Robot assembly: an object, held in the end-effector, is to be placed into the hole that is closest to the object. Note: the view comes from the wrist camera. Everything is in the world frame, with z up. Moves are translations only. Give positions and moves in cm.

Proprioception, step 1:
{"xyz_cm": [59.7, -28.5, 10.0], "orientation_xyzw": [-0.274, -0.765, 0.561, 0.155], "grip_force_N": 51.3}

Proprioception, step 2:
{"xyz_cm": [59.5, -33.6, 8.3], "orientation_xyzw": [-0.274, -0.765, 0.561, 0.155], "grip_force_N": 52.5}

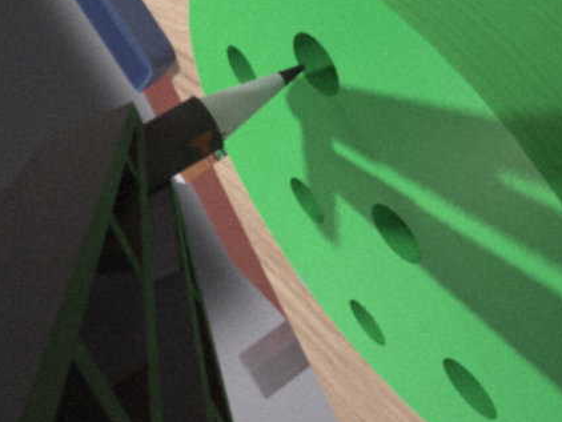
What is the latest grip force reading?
52.5 N

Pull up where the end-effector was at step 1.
[59.7, -28.5, 10.0]
